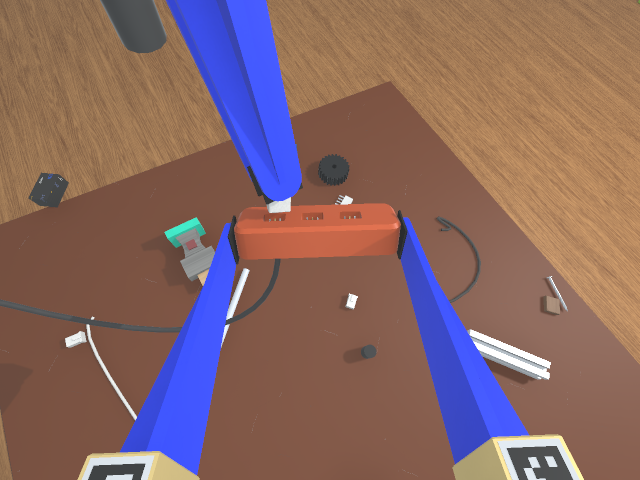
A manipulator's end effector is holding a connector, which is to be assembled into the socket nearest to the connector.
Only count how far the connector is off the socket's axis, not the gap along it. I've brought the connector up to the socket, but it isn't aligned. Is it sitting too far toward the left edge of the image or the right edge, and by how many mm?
The right edge, 2.4 mm

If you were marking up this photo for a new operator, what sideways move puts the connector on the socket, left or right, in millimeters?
Left, 2.4 mm

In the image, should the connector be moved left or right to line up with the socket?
Left

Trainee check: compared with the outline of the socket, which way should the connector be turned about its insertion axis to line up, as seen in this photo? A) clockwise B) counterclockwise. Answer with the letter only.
A

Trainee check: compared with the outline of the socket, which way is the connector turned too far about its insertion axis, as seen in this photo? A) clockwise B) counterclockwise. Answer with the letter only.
B

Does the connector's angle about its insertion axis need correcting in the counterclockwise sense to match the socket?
No.

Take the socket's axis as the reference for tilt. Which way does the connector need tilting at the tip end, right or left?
Right

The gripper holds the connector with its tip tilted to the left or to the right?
The tip is tilted to the left.

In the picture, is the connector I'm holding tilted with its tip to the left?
Yes

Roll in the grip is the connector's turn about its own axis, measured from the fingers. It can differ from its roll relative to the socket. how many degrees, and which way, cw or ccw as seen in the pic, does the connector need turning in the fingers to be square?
11° ccw
